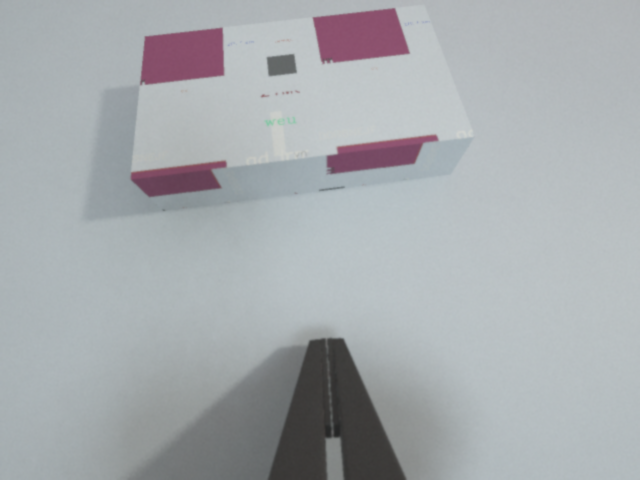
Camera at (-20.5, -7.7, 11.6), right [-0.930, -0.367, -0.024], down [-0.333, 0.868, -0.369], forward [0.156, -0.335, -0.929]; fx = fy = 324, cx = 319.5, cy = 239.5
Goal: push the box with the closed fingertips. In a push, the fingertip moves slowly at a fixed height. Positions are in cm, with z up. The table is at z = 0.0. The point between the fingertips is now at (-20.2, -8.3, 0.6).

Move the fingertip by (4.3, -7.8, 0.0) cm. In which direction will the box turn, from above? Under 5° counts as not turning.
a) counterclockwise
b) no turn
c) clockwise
b
